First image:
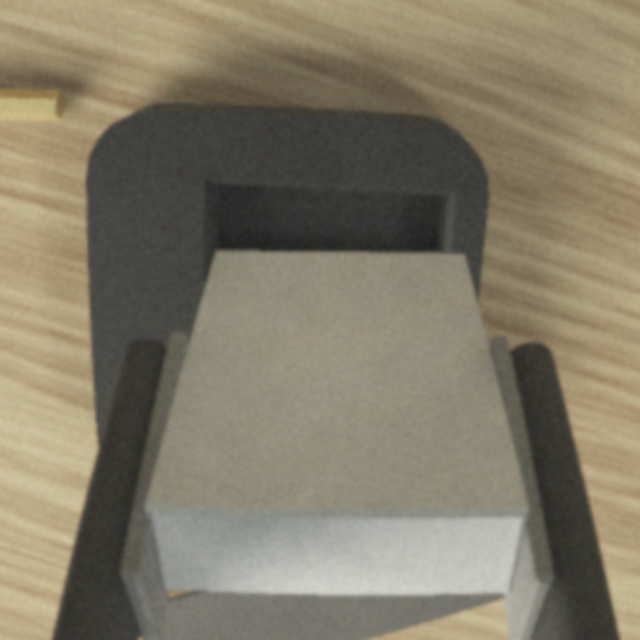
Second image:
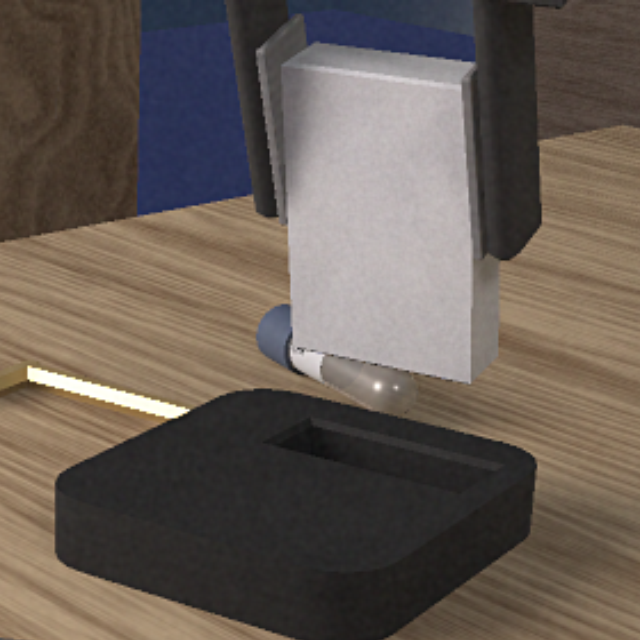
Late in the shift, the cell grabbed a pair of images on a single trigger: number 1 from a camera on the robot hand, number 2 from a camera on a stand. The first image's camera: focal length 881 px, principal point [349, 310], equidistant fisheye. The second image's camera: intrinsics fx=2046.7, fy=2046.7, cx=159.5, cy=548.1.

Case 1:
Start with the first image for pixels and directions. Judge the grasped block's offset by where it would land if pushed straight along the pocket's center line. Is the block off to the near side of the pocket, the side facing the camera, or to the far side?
far
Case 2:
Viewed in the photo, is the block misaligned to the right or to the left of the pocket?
Right
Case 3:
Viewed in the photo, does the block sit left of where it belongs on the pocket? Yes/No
No
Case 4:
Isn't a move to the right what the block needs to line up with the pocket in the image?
No
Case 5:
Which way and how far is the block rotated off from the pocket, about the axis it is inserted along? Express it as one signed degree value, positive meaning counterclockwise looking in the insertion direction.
+3°
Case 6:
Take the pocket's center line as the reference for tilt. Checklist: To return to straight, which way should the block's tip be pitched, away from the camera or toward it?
The tip should be pitched 10° away from the camera.
